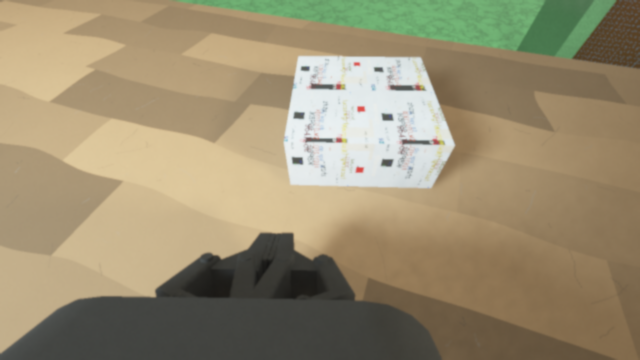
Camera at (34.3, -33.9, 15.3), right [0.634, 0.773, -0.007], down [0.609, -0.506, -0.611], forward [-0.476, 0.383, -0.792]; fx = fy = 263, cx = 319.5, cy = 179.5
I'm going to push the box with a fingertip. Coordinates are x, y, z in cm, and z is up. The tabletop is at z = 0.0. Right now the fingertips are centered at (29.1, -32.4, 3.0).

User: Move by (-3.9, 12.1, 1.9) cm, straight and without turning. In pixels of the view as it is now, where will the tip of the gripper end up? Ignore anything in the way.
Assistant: (390, 90)

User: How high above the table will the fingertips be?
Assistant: 4.9 cm

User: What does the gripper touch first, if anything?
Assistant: The box

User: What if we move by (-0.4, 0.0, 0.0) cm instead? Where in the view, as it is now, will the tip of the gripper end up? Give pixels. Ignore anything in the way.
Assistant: (273, 248)

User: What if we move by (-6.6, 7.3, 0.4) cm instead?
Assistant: (312, 117)
